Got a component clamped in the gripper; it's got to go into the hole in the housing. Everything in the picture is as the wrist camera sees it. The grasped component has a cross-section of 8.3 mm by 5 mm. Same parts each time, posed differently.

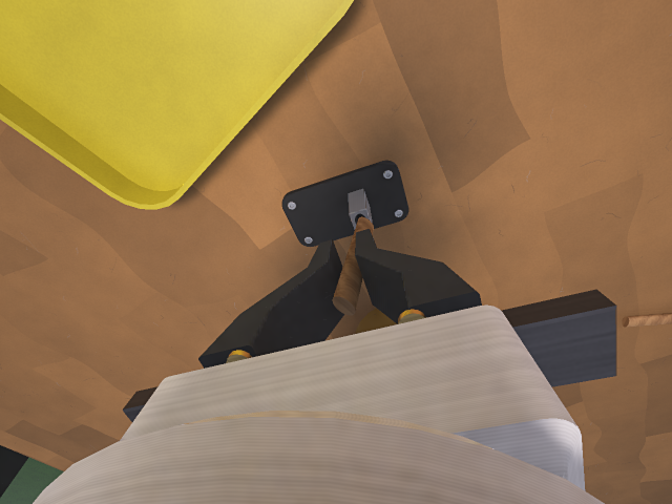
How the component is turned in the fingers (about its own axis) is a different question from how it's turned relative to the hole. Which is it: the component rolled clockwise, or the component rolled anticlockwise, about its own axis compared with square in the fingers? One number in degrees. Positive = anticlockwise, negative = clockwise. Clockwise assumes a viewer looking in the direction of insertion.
27
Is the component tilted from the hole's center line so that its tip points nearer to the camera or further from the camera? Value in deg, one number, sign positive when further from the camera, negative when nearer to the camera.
5
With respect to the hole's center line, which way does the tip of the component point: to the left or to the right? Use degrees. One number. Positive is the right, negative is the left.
10
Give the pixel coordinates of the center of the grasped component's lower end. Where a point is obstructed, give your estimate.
(365, 224)

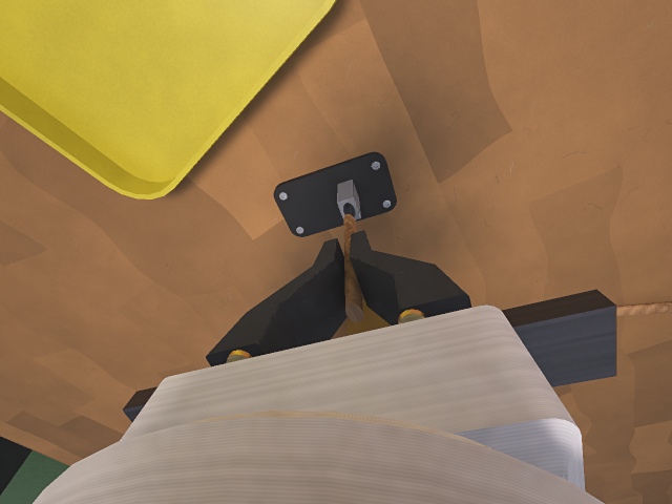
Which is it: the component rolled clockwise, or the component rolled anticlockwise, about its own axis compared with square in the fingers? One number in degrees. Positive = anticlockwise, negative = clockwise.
0
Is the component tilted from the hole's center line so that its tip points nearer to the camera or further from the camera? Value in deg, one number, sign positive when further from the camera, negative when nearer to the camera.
0
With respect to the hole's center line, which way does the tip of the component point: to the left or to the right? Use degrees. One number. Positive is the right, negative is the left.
0
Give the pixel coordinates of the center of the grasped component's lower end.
(349, 222)

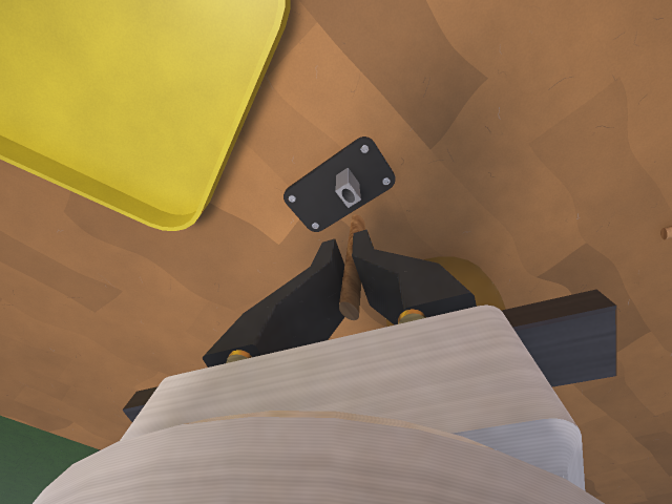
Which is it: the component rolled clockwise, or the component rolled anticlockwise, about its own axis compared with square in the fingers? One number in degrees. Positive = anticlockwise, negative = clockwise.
13
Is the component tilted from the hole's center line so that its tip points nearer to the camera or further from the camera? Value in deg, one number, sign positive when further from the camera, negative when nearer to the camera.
1
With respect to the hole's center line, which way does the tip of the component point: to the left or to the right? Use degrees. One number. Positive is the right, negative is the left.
5
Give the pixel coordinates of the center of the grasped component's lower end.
(358, 222)

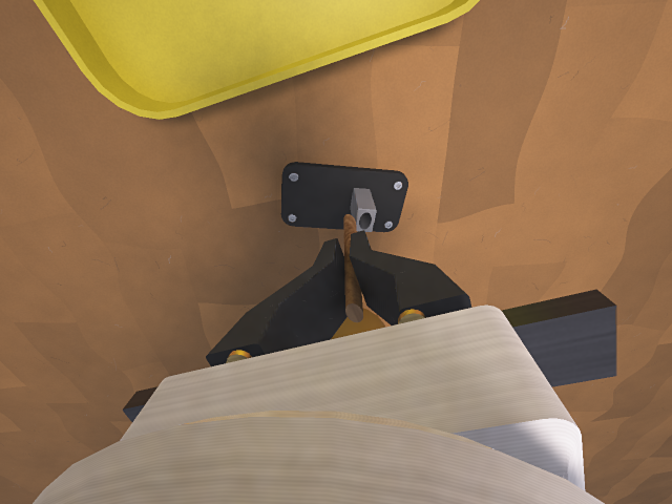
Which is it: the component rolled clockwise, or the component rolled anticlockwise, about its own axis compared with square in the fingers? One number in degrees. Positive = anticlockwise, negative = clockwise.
0
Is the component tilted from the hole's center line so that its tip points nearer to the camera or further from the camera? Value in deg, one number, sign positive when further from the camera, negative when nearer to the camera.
2
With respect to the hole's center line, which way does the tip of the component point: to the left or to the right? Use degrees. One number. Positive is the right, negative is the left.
4
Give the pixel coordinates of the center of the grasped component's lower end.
(349, 222)

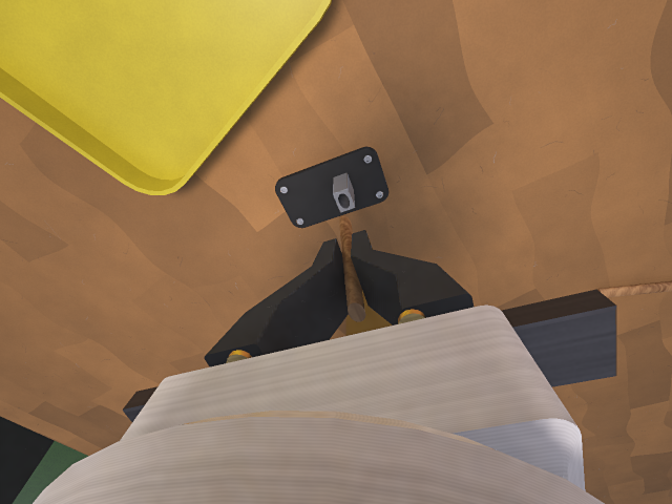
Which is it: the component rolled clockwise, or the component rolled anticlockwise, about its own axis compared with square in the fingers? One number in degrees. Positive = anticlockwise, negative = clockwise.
0
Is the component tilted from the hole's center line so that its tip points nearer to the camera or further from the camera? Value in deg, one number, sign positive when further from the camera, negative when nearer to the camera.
1
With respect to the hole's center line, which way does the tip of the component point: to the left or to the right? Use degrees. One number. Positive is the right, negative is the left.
-3
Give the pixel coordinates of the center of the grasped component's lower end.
(345, 223)
